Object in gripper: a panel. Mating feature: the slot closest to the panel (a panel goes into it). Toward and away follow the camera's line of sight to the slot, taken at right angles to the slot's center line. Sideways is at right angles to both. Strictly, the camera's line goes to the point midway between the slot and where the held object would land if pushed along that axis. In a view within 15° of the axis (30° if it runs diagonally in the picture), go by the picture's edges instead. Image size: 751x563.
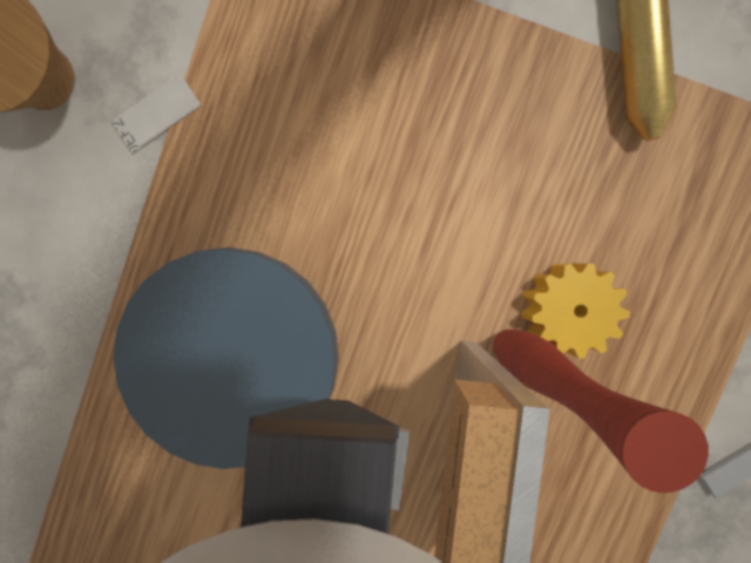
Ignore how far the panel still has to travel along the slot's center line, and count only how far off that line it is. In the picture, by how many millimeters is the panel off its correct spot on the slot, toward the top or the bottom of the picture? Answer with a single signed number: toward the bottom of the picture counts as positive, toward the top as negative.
+8.1 mm

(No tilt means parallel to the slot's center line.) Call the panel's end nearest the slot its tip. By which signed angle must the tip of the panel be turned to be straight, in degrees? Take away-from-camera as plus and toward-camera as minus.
+7°

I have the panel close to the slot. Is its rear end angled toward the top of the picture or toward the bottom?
Top

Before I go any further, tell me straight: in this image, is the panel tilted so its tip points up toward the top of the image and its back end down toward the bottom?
No
